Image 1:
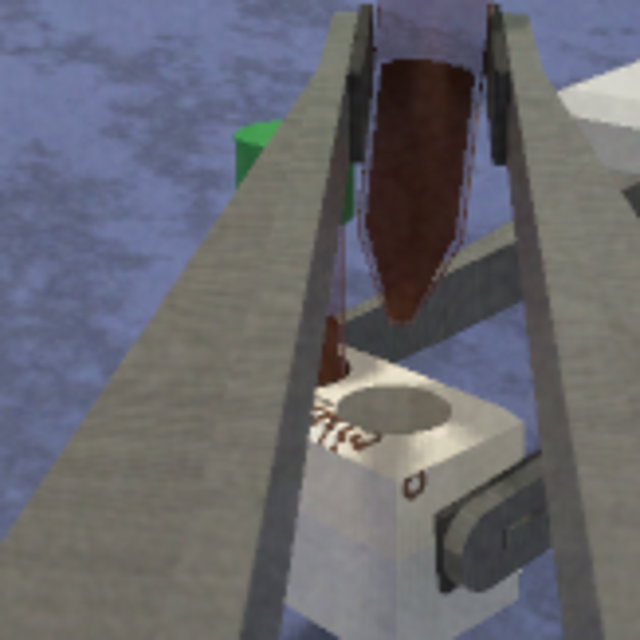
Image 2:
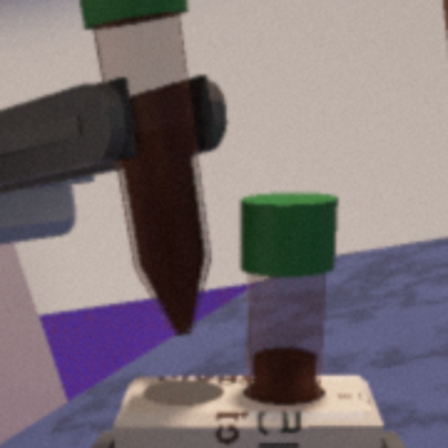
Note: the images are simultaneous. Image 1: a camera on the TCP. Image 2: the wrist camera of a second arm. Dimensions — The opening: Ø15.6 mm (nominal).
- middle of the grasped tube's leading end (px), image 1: [400, 321]
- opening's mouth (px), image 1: [393, 408]
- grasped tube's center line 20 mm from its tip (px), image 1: [415, 179]
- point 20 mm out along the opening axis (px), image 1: [394, 265]
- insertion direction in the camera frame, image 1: [0.02, 0.97, 0.24]
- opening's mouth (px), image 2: [183, 392]
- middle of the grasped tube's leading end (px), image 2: [183, 333]
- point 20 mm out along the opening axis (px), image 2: [180, 285]
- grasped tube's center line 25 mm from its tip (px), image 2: [161, 188]
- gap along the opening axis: 12 mm
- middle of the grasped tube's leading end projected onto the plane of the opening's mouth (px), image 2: [185, 394]
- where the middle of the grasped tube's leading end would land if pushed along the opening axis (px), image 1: [399, 404]
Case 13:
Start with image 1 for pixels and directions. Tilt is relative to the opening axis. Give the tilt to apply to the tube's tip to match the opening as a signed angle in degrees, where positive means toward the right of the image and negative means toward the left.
+5.2°
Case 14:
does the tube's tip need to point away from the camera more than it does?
no
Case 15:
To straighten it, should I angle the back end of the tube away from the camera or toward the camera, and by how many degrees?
Away from the camera, 4.6 degrees
